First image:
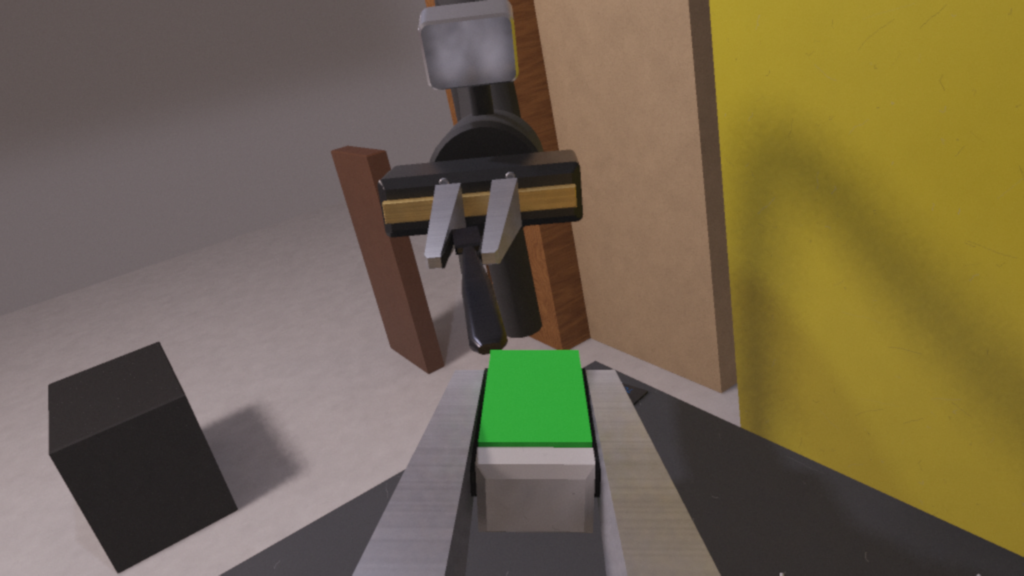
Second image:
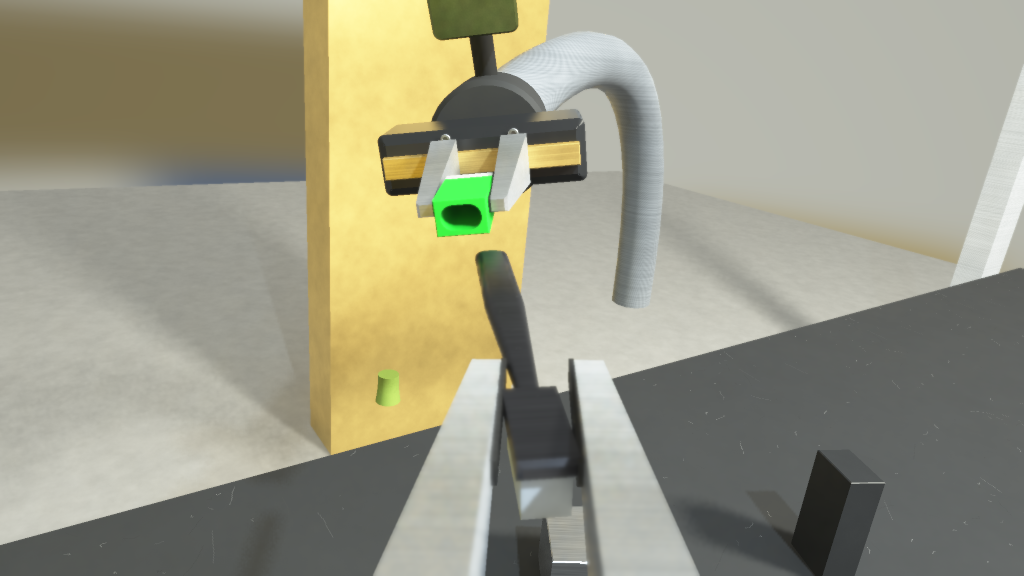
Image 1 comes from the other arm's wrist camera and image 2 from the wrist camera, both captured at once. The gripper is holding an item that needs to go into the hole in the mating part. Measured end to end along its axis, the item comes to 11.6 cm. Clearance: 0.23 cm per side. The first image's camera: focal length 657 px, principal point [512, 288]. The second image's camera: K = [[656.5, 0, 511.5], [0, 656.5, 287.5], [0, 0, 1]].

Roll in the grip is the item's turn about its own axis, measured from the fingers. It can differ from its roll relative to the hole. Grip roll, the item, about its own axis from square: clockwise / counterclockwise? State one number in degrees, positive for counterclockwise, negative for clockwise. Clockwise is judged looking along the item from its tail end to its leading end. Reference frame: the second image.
-0.9
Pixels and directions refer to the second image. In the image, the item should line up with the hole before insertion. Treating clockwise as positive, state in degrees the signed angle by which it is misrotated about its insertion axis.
+5.6°
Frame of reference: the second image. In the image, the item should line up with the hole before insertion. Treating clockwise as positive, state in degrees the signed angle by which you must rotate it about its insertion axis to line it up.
-5.6°
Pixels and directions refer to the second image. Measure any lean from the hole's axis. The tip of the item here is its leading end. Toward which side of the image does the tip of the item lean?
Left
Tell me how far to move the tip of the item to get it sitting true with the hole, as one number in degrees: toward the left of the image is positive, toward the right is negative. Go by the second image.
-8.2°
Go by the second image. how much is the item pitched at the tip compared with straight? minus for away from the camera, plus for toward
-3.3°
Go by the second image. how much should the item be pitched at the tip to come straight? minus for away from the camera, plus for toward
+3.3°
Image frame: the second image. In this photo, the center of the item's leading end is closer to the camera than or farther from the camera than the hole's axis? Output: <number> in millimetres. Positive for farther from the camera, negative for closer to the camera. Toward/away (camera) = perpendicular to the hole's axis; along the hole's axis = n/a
1.1
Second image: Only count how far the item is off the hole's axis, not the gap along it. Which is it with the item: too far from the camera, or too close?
Too far from the camera, 1.1 mm.
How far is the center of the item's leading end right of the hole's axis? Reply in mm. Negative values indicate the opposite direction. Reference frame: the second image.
13.5
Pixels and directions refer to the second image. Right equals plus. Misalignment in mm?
13.5 mm
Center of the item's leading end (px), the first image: [489, 348]
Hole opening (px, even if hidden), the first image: [534, 376]
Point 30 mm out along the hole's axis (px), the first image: [534, 322]
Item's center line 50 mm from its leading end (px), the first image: [476, 284]
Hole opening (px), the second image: [461, 217]
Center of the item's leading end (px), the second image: [490, 254]
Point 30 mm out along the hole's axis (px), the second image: [450, 242]
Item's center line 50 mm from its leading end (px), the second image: [506, 314]
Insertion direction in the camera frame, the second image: [0.04, -0.37, 0.93]
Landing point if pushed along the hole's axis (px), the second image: [495, 231]
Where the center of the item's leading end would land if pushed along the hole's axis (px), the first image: [482, 400]
